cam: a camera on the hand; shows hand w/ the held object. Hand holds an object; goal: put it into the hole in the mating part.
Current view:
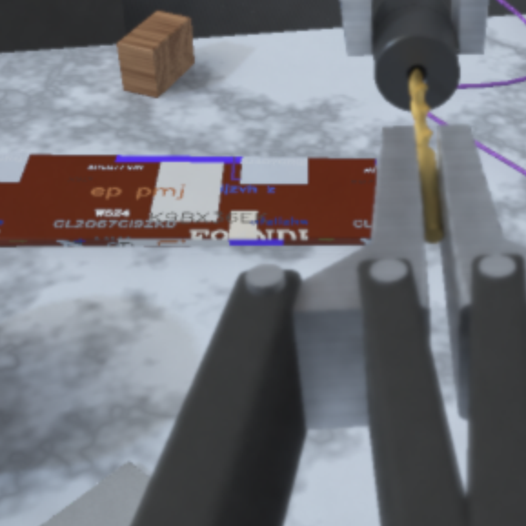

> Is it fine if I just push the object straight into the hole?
Yes. It's lined up and straight, so guide it straight in.

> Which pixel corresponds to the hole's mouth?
(417, 74)

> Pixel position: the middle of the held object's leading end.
(417, 77)

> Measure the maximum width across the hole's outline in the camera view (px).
20 px

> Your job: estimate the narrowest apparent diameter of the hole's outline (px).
18 px

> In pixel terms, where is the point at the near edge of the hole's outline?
(416, 65)

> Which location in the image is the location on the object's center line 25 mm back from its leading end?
(423, 140)

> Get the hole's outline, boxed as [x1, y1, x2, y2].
[407, 65, 427, 83]

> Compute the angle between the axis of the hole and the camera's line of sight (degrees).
26.0°

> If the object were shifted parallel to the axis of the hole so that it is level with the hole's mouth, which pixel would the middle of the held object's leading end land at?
(417, 74)

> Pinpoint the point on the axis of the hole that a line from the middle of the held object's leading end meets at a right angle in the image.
(417, 77)
